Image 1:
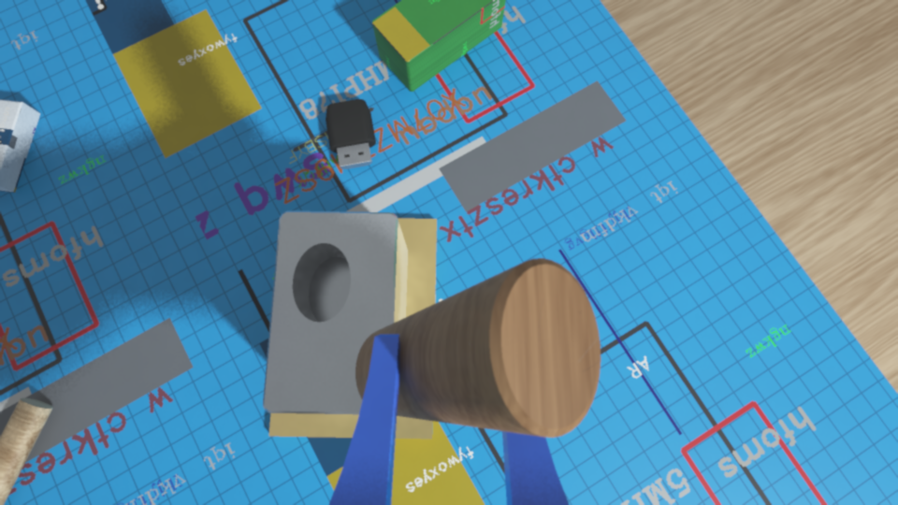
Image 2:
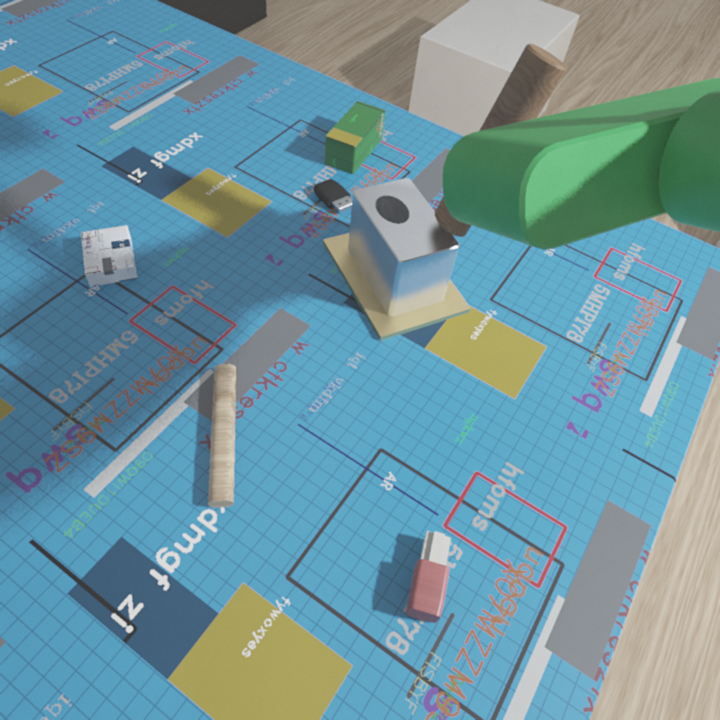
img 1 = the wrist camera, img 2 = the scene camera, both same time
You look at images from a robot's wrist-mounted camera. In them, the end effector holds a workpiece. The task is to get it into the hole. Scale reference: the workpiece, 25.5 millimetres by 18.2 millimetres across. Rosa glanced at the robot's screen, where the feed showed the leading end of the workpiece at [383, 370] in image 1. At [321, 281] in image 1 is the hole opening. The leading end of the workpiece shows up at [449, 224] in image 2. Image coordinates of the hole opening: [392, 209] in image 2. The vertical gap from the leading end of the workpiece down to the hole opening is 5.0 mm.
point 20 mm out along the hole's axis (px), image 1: [306, 270]
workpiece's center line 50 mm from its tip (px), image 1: [437, 362]
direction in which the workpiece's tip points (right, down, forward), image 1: [-0.35, 0.24, 0.91]
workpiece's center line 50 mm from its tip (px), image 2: [493, 147]
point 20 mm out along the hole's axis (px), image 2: [396, 181]
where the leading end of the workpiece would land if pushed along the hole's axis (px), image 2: [447, 231]
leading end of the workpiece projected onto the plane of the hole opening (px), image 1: [385, 371]

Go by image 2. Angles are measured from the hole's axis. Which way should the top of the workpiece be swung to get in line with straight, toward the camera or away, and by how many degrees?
Toward the camera, 14°

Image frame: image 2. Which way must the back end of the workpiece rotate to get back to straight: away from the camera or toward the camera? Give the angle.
Toward the camera, 14°

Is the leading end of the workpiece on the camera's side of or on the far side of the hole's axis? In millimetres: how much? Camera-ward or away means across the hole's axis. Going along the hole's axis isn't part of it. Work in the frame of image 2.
camera's side, 9.7 mm

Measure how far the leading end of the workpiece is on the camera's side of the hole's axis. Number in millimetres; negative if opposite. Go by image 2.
+9.7

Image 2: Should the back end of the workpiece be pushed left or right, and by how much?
Left, 15°

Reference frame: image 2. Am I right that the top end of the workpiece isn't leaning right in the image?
No
